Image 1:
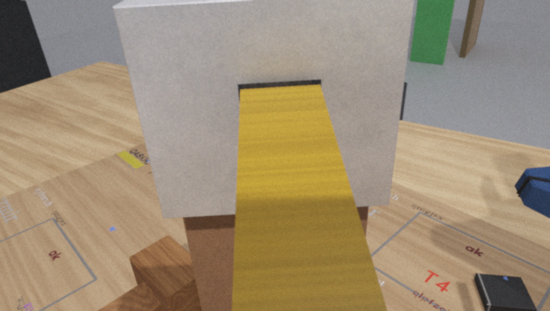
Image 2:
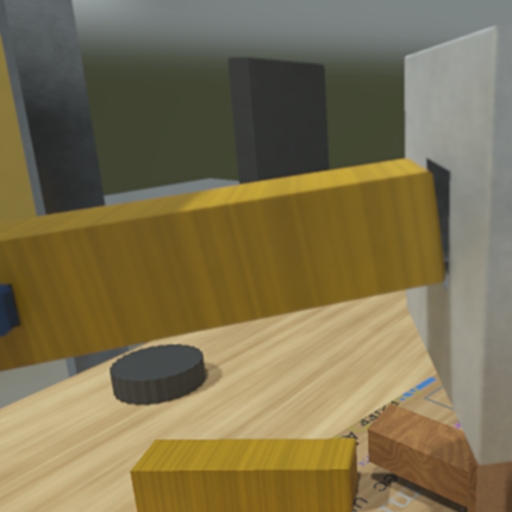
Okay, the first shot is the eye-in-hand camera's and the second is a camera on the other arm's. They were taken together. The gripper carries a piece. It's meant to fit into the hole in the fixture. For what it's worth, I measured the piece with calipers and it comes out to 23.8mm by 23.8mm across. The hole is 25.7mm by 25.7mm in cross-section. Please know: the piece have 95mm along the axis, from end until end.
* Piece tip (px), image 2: (428, 216)
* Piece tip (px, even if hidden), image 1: (281, 119)
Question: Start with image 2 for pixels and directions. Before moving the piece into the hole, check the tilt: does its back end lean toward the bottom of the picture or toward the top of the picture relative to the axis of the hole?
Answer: Down
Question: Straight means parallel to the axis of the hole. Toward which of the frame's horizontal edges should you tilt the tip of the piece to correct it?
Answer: Toward the bottom edge
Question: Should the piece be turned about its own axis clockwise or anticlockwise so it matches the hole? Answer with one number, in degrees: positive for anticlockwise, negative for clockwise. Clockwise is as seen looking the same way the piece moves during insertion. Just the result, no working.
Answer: 0.0
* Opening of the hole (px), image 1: (281, 119)
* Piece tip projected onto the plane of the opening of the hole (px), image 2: (436, 216)
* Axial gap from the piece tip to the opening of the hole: 1.8 mm
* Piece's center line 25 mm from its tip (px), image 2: (316, 236)
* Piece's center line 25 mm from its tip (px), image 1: (287, 170)
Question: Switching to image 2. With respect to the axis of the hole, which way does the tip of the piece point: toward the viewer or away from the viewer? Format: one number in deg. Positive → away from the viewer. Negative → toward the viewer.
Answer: -1.5
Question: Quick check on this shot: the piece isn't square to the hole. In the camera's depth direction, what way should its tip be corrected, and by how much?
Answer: Away from the camera, 1.5°
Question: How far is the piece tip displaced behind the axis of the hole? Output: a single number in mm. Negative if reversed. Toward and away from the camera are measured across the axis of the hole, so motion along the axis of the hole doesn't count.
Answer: -0.2
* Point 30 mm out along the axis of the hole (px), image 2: (299, 225)
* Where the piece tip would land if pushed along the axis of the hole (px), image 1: (280, 116)
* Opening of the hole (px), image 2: (436, 220)
